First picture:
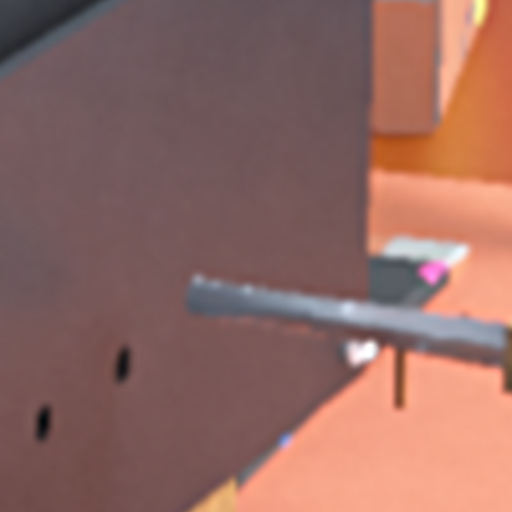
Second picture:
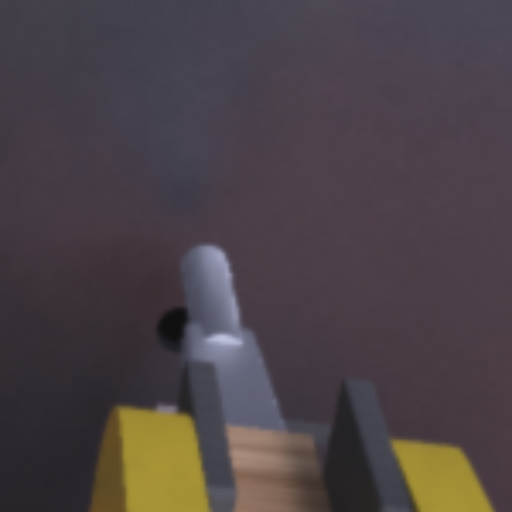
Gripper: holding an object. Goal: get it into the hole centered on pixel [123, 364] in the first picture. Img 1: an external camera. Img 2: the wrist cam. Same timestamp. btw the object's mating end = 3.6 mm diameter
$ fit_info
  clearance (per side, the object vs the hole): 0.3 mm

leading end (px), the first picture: x=192, y=296
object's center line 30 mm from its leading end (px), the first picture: x=459, y=339
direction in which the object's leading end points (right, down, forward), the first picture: [-0.85, -0.20, 0.48]
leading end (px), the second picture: x=204, y=266
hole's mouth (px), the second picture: x=181, y=330
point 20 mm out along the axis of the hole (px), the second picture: x=203, y=436
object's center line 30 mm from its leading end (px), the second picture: x=234, y=436
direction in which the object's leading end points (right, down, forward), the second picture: [-0.05, -0.41, 0.91]
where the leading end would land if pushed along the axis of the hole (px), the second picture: x=195, y=230
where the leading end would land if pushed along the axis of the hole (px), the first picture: x=123, y=286

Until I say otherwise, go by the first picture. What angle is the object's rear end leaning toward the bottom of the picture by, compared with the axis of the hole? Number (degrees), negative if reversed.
1

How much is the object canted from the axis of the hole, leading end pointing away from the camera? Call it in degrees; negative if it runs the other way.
1

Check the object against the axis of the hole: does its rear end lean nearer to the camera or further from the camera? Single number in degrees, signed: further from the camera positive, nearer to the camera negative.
-1

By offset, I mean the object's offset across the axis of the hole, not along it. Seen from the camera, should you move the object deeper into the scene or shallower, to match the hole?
Deeper

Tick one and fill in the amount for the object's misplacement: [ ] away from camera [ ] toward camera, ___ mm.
Toward camera, 3.4 mm

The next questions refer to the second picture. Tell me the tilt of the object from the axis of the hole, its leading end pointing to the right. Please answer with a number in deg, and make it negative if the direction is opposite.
1
